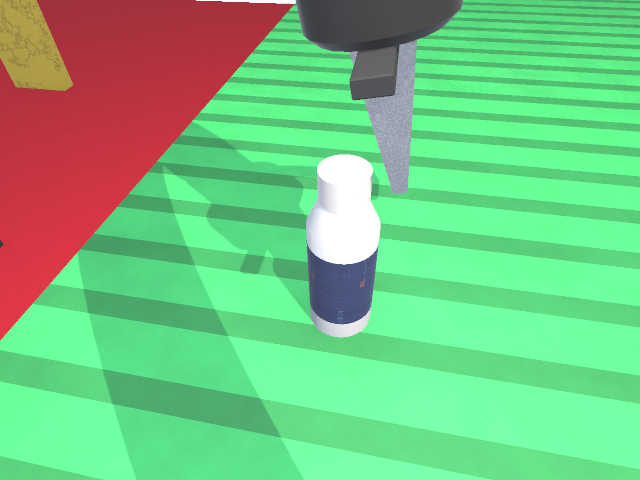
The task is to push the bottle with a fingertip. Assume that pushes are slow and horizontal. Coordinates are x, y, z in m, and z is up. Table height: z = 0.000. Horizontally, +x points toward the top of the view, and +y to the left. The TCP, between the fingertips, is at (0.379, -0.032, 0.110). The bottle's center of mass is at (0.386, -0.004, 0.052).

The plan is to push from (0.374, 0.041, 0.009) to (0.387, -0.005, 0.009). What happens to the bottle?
It slides along, and stays upright.
